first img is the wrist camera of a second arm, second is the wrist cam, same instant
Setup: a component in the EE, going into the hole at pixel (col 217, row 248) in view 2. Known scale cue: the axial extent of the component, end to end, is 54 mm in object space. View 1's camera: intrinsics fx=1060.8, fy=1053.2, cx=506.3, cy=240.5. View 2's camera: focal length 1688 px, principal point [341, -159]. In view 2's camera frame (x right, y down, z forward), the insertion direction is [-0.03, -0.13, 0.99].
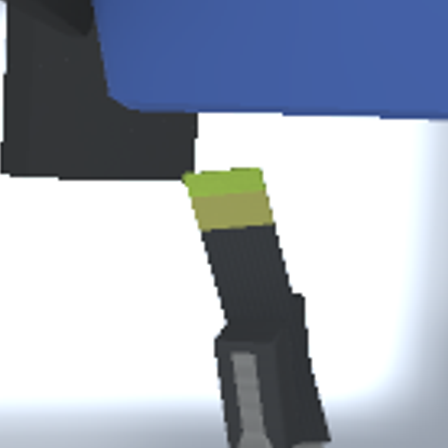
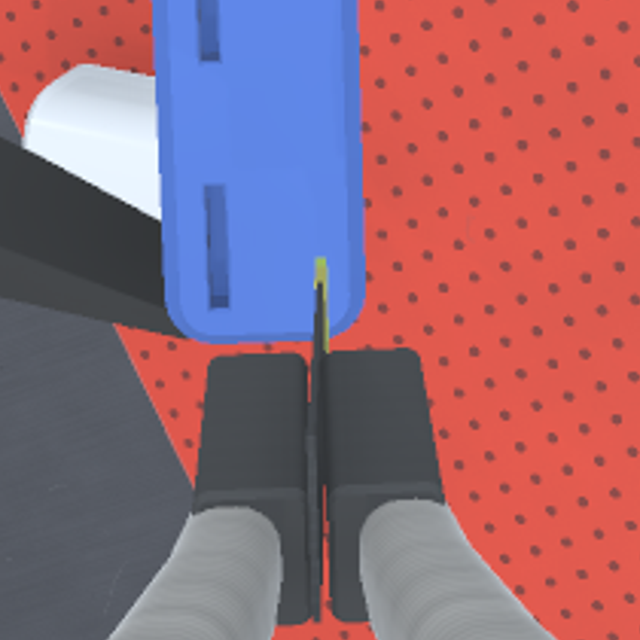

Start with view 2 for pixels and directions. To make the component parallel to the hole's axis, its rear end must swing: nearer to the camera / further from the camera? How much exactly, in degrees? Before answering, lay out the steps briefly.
Tip at [323, 322]
50 mm back along its center line: [314, 509]
If it were straight, that would be at [336, 604]
The difference has a component of 90.7 px nearer to the camera
At about 12.7 px/mm, that's 90.7 / 12.7 = 7.1 mm
Its rear end leans asin(7.1 / 50) = 8° that way, so its tip points further from the camera
Answer: Further, 8 degrees

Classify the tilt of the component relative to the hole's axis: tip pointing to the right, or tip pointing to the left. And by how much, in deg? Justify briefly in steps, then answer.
Tip at [323, 322]
50 mm back along its center line: [314, 509]
If it were straight, that would be at [336, 604]
The difference has a component of 25.1 px to the left
At about 13.58 px/mm, that's 25.1 / 13.58 = 1.8 mm
Its rear end leans asin(1.8 / 50) = 2° that way, so its tip points to the right
Answer: Right, 2 degrees

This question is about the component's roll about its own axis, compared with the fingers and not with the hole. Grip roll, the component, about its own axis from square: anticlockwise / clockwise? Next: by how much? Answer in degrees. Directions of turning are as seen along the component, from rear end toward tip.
0 degrees

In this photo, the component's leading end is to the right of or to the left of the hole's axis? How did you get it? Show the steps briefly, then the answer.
Tip at [323, 322], hole at [217, 248]
Gap along the axis ≈ 15.5 mm
Pushed straight in, it lands at [320, 264]
Its miss has a component of 103.9 px to the right
Scale that way ≈ 8.93 px/mm
Offset = 103.9 / 8.93 = 11.6 mm
Answer: Right

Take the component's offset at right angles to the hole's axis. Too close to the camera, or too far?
Too far.
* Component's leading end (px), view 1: [221, 170]
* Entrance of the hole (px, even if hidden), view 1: [195, 102]
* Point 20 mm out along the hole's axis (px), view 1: [212, 225]
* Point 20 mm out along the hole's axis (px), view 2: [208, 323]
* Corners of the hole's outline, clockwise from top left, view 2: [205, 187], [224, 186], [229, 309], [210, 309]
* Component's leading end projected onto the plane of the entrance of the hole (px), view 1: [209, 78]

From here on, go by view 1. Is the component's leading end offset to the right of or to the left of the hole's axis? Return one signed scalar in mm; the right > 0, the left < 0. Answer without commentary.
2.5

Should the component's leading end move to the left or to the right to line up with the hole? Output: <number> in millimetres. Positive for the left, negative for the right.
2.5
